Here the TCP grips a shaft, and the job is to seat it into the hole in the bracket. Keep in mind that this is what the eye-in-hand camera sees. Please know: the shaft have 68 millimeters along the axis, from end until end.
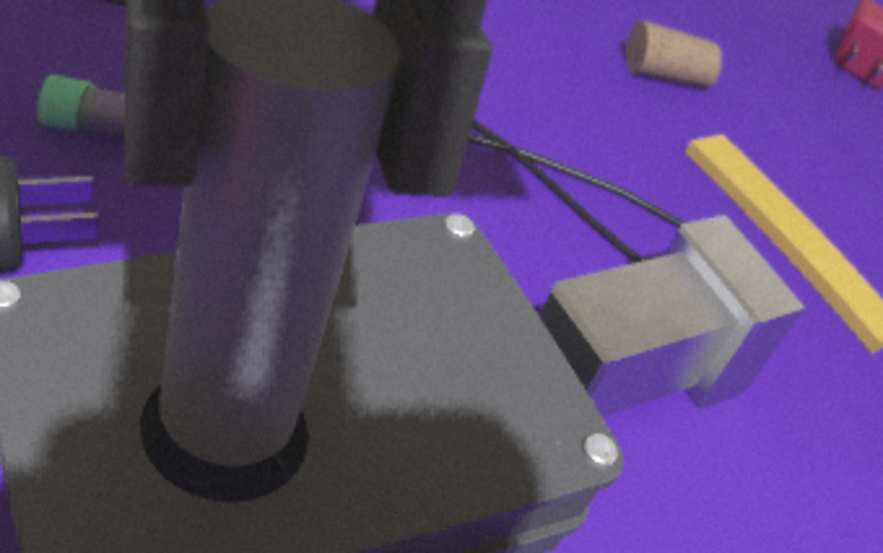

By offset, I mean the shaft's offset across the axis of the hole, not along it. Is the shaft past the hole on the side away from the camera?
Yes
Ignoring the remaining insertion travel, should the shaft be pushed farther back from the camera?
No.
